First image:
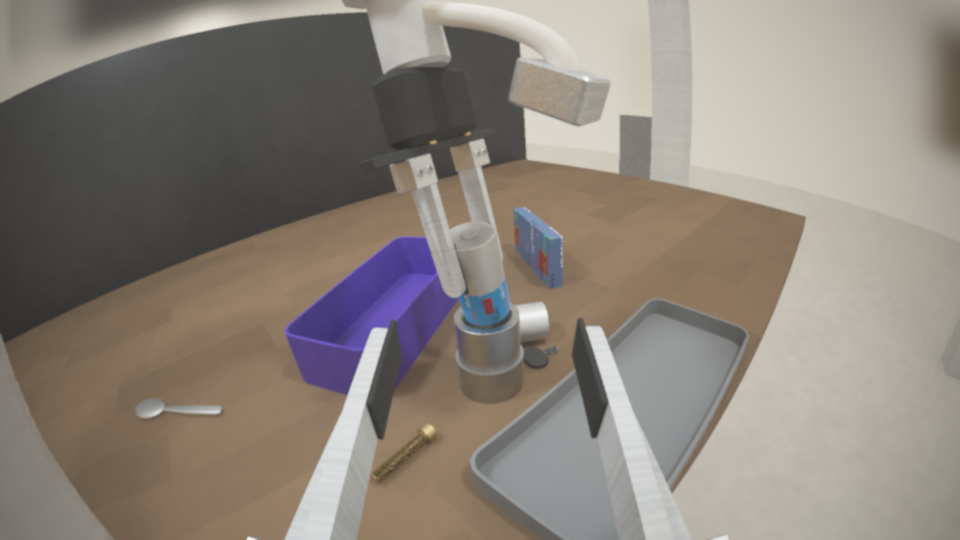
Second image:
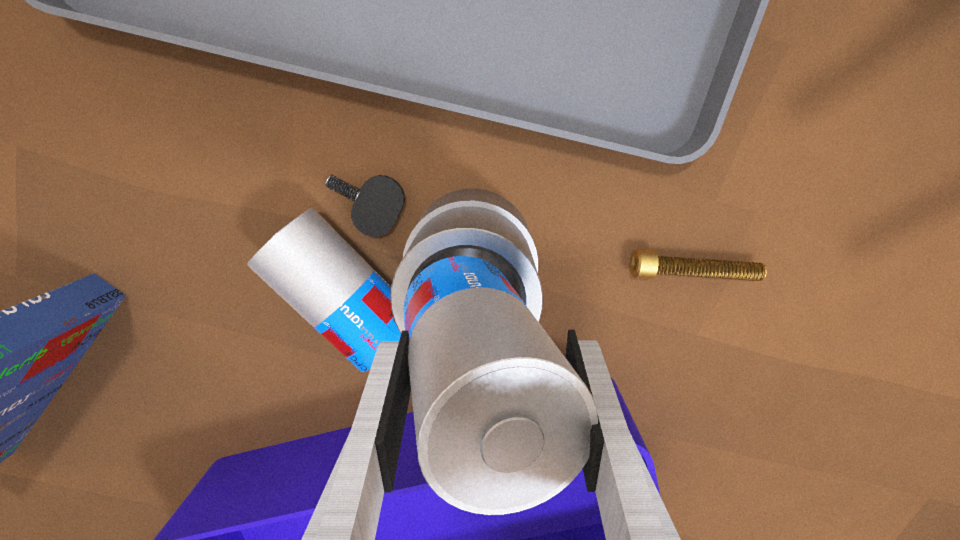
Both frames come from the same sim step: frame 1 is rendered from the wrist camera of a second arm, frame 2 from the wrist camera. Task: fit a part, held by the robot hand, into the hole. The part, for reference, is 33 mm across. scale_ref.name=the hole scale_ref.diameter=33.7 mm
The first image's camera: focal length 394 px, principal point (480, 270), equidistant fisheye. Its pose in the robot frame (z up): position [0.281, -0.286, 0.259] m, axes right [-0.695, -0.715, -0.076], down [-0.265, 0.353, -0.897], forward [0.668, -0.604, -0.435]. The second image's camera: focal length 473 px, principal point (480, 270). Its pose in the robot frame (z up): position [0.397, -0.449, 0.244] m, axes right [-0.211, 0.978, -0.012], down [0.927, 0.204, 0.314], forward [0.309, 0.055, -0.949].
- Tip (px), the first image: (486, 309)
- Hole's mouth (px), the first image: (486, 314)
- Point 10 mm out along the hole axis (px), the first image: (485, 302)
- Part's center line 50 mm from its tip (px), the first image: (472, 249)
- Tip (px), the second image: (459, 308)
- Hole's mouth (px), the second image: (466, 302)
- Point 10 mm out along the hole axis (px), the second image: (465, 316)
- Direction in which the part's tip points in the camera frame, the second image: [-0.19, -0.31, 0.93]
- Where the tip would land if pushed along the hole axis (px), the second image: (459, 304)
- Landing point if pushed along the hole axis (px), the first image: (487, 313)
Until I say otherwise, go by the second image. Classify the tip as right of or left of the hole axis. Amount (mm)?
Left, 1.9 mm
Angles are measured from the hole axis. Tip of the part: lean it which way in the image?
Right
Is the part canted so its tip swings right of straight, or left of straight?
Left
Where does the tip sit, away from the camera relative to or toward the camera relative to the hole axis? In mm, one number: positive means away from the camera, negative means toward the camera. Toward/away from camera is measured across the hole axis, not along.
0.8
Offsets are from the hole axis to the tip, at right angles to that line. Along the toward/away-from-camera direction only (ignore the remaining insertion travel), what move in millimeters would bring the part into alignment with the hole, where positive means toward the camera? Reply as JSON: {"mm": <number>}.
{"mm": 0.8}
